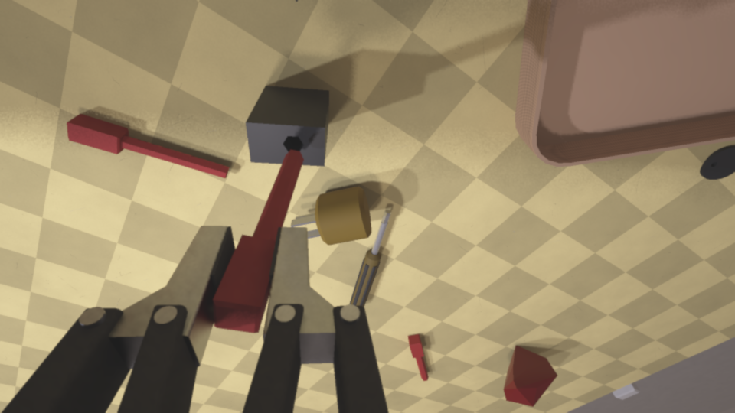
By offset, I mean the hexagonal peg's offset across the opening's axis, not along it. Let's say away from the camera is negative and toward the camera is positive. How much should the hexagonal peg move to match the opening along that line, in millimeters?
+1.4 mm
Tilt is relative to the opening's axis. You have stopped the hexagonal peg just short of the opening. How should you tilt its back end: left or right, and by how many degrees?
Right, 3°
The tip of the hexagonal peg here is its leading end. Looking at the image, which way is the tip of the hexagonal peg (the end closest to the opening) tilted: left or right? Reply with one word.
right
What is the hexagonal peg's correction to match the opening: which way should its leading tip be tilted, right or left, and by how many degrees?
Left, 3 degrees
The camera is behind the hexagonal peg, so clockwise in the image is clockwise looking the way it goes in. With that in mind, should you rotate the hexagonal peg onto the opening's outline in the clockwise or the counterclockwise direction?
Rotate it in the counterclockwise direction.
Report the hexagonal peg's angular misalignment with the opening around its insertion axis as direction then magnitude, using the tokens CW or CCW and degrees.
CW 8
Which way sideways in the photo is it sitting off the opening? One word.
right
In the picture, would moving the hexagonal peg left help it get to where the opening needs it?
Yes
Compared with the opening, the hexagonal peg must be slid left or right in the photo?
Left
